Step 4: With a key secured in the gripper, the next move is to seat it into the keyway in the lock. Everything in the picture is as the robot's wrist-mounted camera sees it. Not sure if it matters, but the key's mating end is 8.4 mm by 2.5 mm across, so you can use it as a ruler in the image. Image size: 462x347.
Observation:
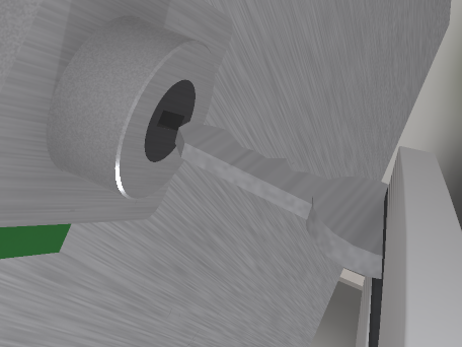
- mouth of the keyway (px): (170, 120)
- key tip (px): (181, 132)
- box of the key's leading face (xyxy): [174, 122, 188, 142]
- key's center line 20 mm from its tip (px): (299, 189)
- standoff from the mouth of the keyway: 8 mm
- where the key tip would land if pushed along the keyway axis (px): (138, 114)
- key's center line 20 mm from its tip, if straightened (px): (302, 181)
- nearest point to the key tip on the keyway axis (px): (210, 137)

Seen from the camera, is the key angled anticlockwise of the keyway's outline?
Yes

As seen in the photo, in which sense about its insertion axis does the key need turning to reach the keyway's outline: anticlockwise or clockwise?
clockwise

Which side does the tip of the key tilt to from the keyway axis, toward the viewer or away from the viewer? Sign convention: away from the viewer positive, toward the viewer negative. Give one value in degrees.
0

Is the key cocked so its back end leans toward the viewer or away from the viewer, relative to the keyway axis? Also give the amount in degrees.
0°

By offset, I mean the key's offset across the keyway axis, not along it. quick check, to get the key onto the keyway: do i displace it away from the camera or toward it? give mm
away from the camera, 12 mm

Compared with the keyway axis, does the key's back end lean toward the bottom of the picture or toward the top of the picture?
down

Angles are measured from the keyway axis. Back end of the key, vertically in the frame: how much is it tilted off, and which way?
3°, down
